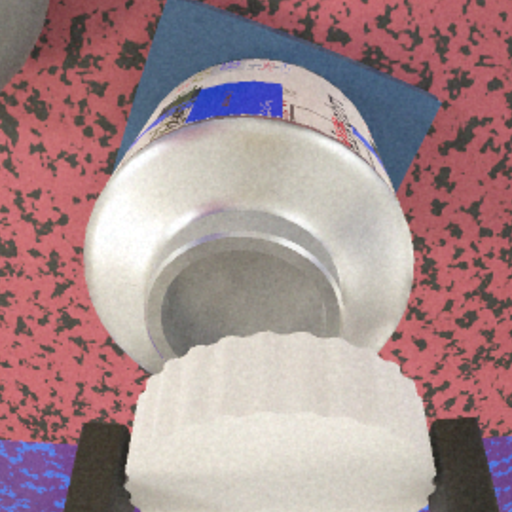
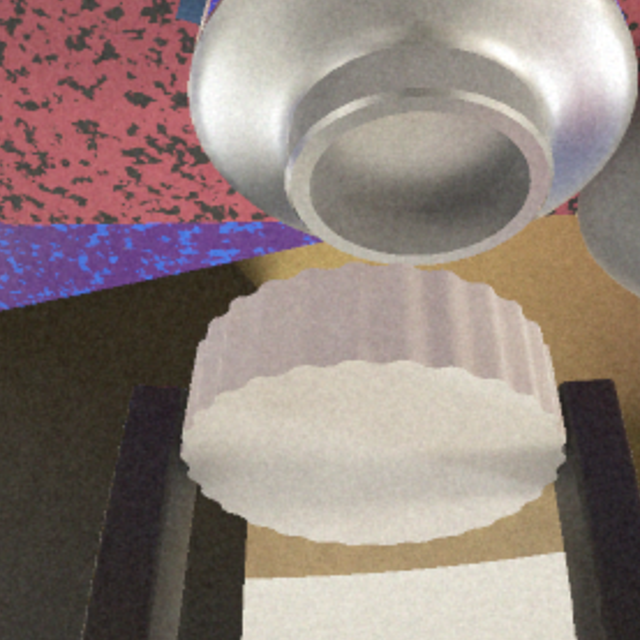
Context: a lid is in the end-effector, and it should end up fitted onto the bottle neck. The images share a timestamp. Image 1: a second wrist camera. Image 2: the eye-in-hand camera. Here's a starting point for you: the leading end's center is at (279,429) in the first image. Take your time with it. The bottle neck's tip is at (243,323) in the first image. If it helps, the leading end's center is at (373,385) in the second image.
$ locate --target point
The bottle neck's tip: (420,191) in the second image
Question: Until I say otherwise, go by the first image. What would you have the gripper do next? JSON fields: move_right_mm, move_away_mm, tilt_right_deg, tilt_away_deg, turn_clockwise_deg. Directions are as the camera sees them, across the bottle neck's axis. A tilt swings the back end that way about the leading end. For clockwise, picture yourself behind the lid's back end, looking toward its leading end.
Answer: {"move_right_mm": -9.6, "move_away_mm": 2.6, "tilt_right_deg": -1, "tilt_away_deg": -10, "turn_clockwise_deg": 0}
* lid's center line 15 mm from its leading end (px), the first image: (280,491)
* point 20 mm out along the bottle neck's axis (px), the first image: (238,372)
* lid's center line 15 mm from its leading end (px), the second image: (373,462)
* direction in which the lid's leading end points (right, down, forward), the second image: [-0.01, -0.65, 0.76]
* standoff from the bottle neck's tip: 40.7 mm
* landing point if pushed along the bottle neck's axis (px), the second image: (371,198)
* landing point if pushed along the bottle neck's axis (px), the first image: (280,317)
